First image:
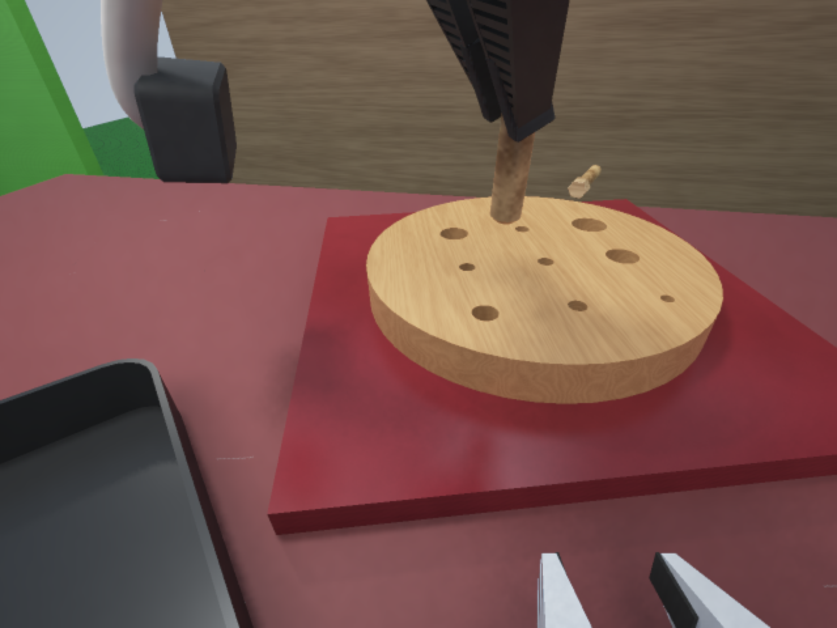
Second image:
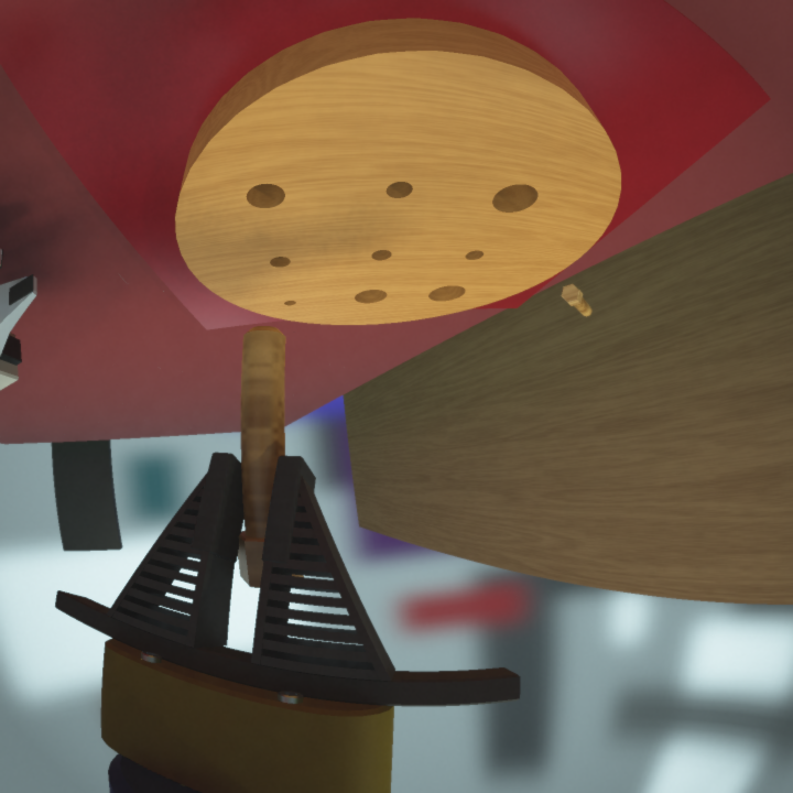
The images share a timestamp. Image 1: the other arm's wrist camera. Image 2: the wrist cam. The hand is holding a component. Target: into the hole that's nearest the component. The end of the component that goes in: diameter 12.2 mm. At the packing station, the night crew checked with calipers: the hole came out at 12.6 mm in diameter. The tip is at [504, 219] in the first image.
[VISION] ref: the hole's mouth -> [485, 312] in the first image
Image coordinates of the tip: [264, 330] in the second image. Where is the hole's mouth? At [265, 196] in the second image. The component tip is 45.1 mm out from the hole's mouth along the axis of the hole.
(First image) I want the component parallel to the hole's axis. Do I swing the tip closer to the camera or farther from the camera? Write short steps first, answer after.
If it were straight, the component would be seen about 68° from end-on
It's seen about 63° from end-on
Its tail end leans 68 - 63 = 5° closer to the camera, so its tip points farther from the camera
Answer: Closer
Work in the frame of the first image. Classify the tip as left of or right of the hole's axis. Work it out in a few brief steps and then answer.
Tip at [504, 219], hole at [485, 312]
Gap along the axis ≈ 45.1 mm
Pushed straight in, it lands at [495, 312]
Its miss has a component of 10.4 px right
Scale that way ≈ 2.22 px/mm
Offset = 10.4 / 2.22 = 4.7 mm
Answer: Right
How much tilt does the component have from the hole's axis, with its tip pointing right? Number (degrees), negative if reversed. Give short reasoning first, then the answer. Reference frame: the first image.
Tip at [504, 219]
20 mm back along its center line: [511, 169]
If it were straight, that would be at [509, 167]
The difference has a component of 2.3 px right
At about 2.78 px/mm, that's 2.3 / 2.78 = 0.8 mm
Its tail end leans asin(0.8 / 20) = 2° that way, so its tip points left
Answer: -2
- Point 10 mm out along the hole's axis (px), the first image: [486, 294]
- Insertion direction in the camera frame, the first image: [0.03, 0.82, 0.58]
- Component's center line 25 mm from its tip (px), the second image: [262, 419]
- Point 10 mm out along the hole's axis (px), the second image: [264, 220]
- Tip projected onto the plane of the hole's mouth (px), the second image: [265, 205]
